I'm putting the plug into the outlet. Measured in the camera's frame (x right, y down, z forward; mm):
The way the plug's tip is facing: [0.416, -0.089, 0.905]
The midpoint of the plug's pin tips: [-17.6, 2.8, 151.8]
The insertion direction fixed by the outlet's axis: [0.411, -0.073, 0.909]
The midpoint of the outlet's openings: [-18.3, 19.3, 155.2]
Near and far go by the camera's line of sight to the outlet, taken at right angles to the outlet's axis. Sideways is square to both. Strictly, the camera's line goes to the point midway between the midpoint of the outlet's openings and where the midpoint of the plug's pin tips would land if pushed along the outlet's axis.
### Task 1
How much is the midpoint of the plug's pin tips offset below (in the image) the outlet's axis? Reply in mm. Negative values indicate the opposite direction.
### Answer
-15.6
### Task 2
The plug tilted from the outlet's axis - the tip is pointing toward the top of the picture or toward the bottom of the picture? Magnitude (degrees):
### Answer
Up, 1 degree
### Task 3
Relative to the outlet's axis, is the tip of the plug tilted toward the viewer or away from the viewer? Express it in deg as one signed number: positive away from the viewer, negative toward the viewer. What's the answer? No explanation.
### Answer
-1
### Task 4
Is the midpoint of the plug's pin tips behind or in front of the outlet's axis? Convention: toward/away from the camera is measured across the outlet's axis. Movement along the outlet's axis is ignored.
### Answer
In front
